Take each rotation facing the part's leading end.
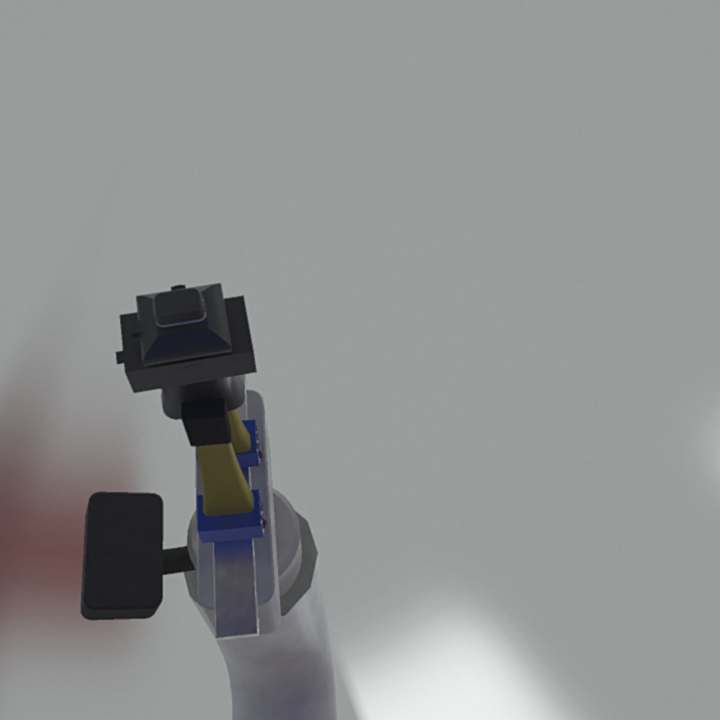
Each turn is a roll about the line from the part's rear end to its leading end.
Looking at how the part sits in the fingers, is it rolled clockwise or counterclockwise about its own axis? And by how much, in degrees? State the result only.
6.0 deg counterclockwise
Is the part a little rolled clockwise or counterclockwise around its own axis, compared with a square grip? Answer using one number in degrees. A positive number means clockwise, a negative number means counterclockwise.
-6.0
